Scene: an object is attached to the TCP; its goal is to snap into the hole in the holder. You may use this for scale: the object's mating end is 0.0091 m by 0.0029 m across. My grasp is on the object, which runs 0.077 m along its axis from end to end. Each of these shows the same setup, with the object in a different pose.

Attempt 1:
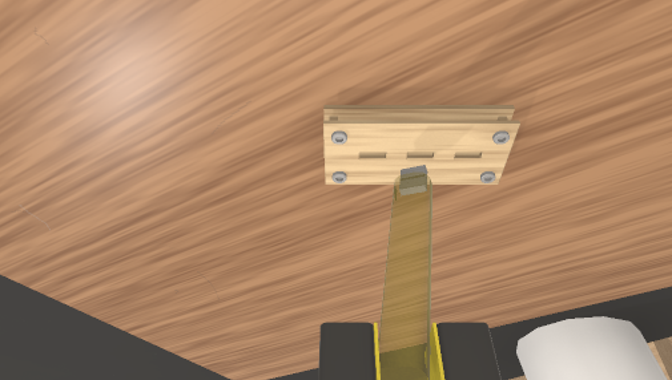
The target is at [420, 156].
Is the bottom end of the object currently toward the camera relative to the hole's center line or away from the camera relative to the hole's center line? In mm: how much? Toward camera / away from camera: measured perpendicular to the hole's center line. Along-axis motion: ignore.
Away, 2.3 mm

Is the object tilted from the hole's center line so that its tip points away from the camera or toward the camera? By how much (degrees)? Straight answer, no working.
Away, 9 degrees

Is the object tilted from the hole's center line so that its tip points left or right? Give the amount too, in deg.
Right, 7 degrees

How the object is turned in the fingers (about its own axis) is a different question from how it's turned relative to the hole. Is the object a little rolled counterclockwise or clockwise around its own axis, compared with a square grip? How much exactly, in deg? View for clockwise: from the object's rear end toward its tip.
Counterclockwise, 21 degrees

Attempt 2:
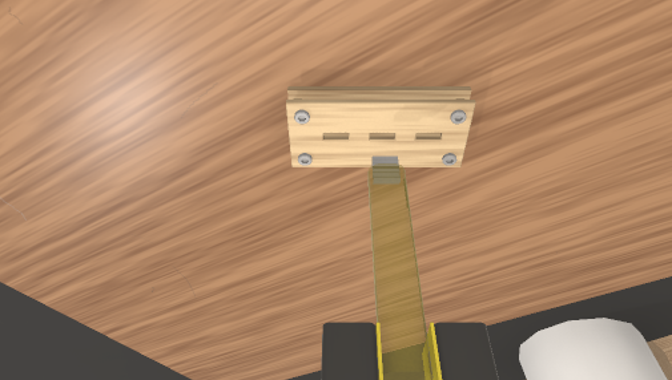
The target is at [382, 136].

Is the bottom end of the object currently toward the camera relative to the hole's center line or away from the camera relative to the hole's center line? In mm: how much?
0.0 mm

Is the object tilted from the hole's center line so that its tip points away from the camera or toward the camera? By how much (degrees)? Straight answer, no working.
0 degrees

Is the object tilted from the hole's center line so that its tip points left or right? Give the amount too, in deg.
0 degrees

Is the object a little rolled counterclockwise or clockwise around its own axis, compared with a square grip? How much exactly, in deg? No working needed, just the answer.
0 degrees

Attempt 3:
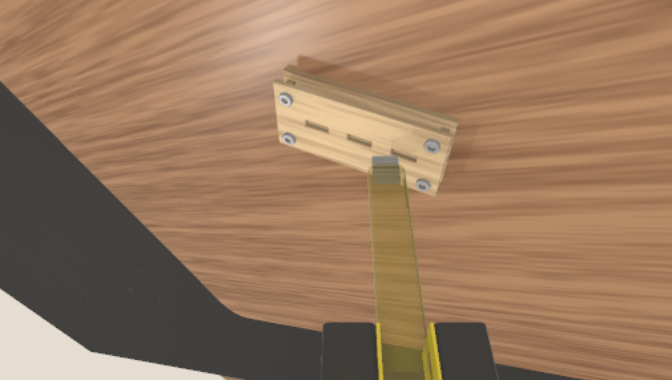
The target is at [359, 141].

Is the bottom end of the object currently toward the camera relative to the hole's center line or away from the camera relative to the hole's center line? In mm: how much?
Toward, 3.7 mm

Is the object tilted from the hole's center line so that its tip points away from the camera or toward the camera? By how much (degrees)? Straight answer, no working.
Away, 12 degrees

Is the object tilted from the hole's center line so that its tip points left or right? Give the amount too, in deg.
Left, 21 degrees

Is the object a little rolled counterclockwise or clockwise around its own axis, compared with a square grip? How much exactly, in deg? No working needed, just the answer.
0 degrees
